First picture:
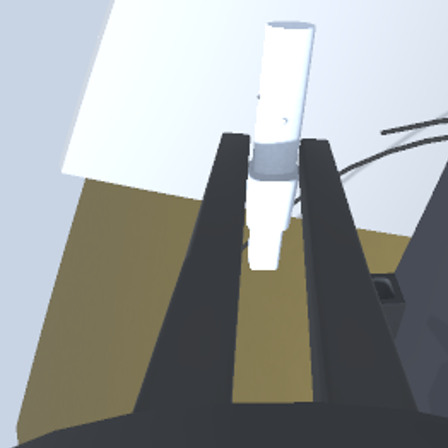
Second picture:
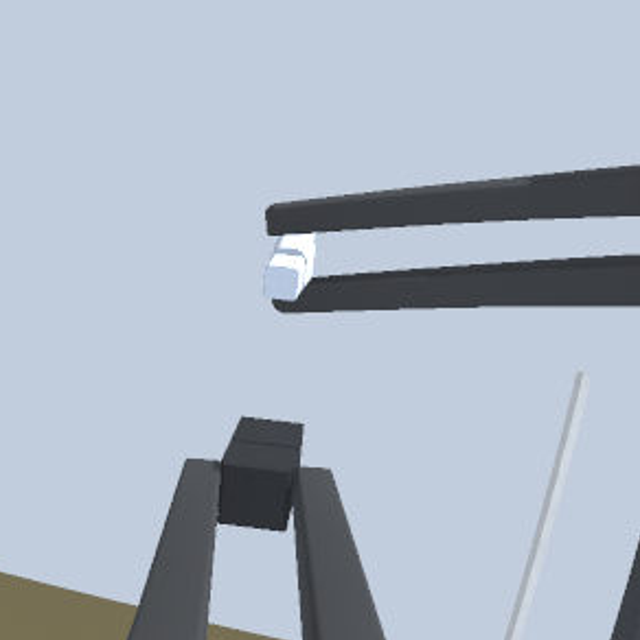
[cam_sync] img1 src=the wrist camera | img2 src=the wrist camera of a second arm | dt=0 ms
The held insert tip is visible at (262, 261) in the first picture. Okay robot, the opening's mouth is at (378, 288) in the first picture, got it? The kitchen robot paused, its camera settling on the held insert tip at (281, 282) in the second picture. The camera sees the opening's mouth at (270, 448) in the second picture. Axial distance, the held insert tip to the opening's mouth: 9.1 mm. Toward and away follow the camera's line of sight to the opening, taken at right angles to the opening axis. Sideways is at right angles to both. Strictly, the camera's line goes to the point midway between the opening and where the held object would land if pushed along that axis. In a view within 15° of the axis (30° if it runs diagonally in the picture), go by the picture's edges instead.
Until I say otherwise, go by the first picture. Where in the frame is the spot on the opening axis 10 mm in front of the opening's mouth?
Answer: (385, 259)

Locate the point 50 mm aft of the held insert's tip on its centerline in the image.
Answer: (284, 77)

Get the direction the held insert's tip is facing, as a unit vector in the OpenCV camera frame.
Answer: [-0.11, 0.86, 0.51]

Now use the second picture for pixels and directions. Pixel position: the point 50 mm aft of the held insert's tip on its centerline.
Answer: (302, 243)

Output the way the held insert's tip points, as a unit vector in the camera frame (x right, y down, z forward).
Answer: [-0.13, 0.34, -0.93]

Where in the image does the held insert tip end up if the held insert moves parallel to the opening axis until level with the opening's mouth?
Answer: (275, 291)

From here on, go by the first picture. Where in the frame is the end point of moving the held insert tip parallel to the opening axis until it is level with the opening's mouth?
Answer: (259, 288)

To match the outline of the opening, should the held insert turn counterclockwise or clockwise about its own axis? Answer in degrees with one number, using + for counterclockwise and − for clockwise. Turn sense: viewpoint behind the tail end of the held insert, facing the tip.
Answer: -1

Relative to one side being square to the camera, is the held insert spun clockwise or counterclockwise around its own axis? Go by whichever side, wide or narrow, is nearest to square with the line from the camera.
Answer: Counterclockwise

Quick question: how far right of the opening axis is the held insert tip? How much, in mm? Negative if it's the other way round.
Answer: -29.3

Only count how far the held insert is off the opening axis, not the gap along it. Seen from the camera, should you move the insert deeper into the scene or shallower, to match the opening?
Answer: Deeper

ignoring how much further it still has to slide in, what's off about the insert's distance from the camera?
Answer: it's too close

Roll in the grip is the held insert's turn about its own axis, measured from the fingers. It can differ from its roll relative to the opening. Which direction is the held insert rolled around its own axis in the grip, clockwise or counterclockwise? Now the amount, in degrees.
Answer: Counterclockwise, 10°

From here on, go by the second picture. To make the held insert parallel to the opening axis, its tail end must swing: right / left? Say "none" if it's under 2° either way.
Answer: none
